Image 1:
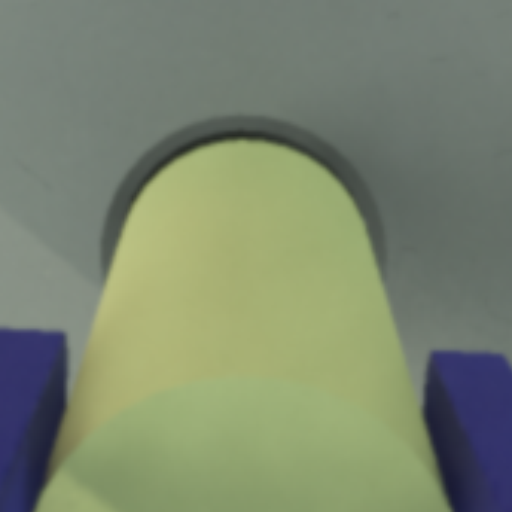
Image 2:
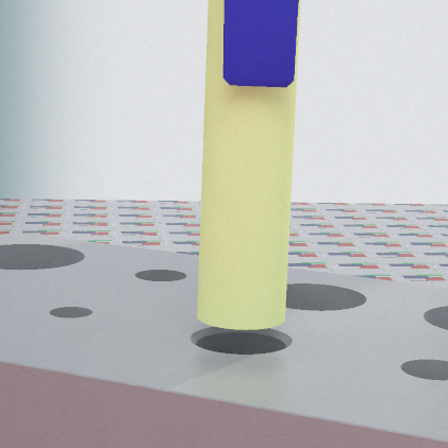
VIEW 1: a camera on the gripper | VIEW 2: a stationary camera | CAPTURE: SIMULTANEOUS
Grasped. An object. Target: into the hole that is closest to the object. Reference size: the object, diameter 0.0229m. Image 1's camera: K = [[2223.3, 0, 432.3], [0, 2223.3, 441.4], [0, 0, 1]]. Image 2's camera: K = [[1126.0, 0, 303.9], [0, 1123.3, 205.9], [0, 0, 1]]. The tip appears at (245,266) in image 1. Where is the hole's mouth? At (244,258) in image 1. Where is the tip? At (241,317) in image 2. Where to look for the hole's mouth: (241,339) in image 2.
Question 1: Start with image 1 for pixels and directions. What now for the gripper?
It's lined up and straight, so slide it straight in.
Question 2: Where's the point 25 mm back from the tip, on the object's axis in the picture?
(245,323)
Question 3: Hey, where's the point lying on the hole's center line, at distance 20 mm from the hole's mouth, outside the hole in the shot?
(244,299)
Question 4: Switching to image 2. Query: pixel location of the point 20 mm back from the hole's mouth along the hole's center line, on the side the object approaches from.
(244,264)
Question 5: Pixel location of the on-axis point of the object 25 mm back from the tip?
(245,223)
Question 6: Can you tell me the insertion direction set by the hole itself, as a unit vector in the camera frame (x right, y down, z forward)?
[-0.04, 0.98, 0.17]
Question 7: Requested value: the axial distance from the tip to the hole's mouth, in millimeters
6
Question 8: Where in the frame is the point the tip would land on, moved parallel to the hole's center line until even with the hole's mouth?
(240,338)
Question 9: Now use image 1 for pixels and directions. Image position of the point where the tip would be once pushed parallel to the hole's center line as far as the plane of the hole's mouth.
(245,255)
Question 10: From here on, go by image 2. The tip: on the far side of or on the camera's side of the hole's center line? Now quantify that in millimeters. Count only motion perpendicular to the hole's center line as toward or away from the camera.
0 mm
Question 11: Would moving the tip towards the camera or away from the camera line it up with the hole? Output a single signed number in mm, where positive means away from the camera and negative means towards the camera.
0
